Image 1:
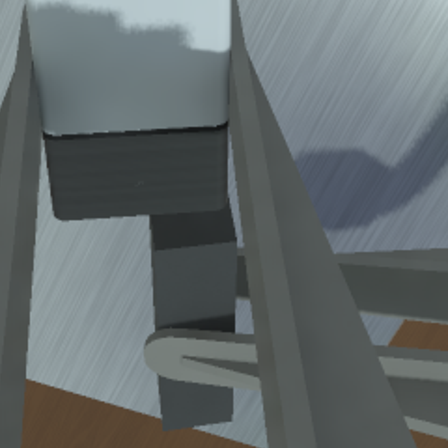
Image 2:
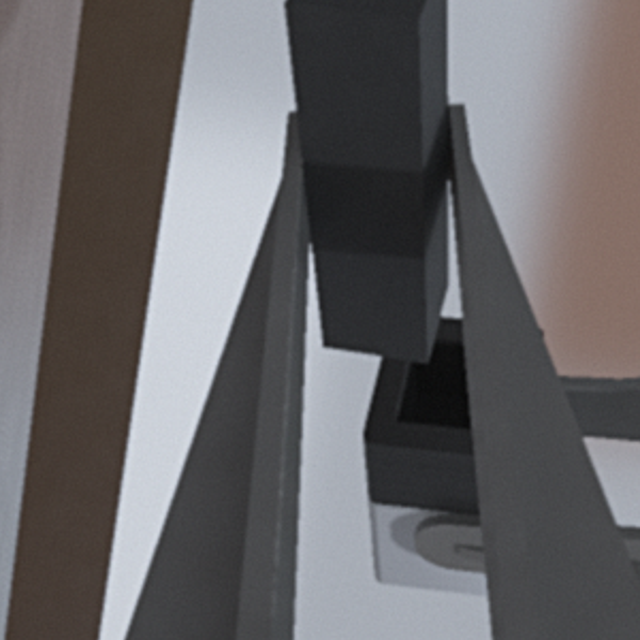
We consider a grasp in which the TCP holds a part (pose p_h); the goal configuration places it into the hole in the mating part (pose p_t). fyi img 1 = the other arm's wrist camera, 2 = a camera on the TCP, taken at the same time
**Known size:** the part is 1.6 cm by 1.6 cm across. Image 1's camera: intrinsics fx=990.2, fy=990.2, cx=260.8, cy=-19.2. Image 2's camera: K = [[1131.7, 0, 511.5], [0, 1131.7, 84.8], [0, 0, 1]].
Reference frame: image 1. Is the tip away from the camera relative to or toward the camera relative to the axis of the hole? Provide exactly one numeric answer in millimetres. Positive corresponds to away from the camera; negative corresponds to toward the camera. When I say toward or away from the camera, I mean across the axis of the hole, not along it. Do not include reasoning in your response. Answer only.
9.6
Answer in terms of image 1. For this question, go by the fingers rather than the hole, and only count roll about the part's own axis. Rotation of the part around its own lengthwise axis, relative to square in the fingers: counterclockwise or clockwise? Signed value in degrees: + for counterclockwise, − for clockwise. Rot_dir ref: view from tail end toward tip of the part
-15
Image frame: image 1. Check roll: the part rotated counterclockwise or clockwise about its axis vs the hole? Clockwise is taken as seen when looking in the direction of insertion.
Clockwise
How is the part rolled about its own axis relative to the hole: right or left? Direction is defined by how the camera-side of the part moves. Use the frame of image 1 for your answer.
Right
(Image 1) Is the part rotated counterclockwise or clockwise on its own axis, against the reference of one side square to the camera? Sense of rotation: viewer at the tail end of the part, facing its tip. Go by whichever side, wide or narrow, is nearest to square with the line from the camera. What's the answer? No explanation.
Clockwise
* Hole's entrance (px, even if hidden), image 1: (139, 153)
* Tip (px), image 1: (191, 214)
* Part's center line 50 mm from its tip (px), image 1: (193, 364)
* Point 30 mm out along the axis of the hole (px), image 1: (145, 266)
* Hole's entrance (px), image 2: (457, 381)
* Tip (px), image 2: (388, 314)
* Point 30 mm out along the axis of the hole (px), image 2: (457, 262)
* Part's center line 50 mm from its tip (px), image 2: (373, 51)
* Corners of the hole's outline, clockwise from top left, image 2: (414, 335), (514, 345), (503, 431), (396, 420)
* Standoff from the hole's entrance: 27.0 mm
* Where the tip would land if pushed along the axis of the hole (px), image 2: (394, 421)
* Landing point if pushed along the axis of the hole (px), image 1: (190, 113)
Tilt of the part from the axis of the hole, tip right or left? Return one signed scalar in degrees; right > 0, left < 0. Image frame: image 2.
0
